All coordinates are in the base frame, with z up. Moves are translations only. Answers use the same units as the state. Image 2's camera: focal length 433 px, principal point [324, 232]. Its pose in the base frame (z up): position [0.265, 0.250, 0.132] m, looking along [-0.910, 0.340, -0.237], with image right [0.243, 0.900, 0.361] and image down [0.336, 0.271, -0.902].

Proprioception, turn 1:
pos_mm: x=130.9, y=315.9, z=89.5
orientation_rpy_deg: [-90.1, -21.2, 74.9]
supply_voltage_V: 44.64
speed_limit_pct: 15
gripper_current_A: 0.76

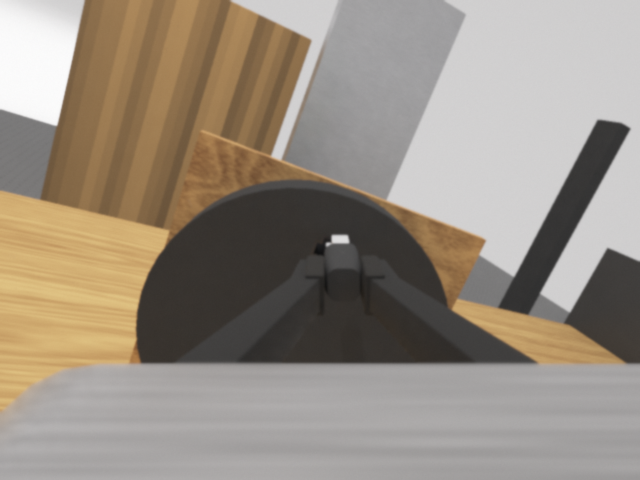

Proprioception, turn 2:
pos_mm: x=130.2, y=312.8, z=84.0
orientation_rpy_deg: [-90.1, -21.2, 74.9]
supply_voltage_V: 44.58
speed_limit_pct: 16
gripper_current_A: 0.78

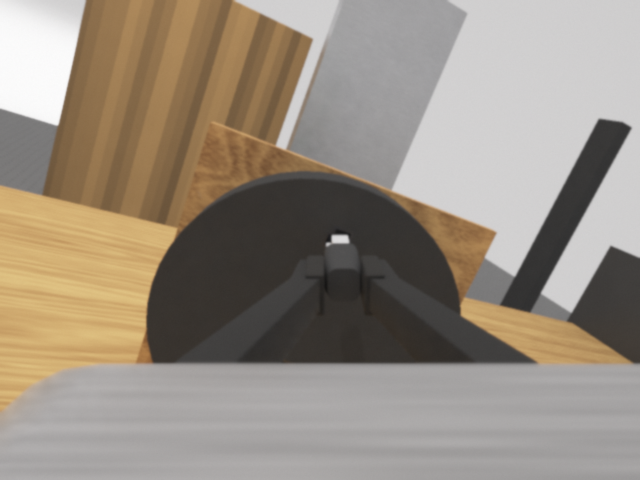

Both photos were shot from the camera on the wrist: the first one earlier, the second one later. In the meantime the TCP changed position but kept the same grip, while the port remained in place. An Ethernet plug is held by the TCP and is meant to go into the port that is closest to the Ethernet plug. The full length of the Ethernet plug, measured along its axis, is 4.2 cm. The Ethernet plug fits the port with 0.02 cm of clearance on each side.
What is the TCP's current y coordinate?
312.8 mm
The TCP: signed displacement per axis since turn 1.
x=-0.7, y=-3.1, z=-5.5
